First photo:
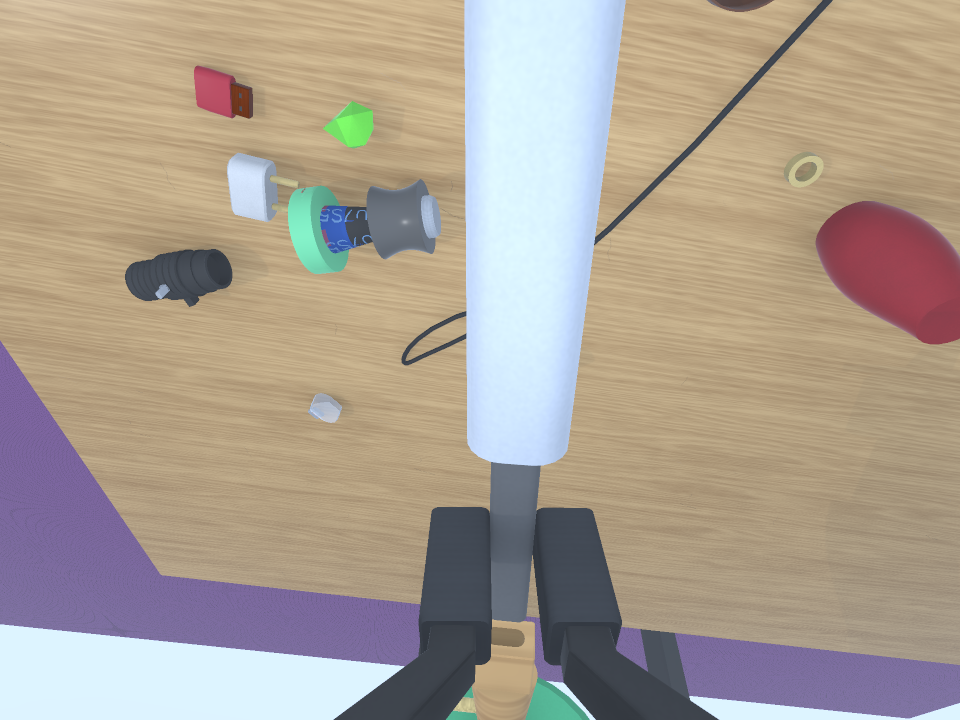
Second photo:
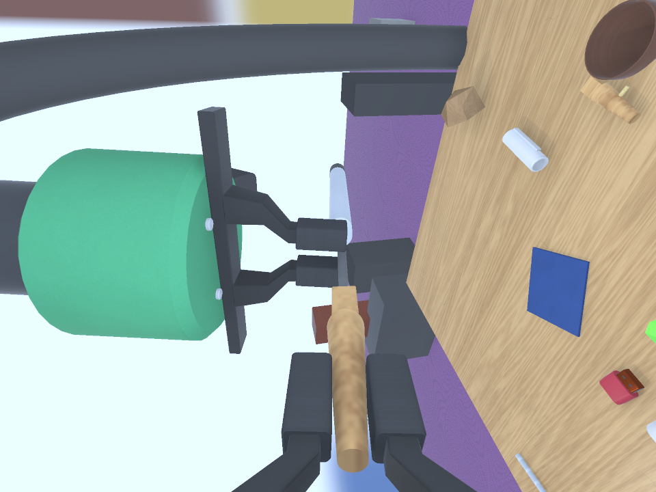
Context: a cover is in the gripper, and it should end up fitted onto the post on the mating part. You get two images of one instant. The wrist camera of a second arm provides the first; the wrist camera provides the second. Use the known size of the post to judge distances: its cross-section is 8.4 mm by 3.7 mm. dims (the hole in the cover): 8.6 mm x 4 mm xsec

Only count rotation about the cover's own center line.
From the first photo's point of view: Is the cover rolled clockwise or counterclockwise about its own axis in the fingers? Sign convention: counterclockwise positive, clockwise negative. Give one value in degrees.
-4
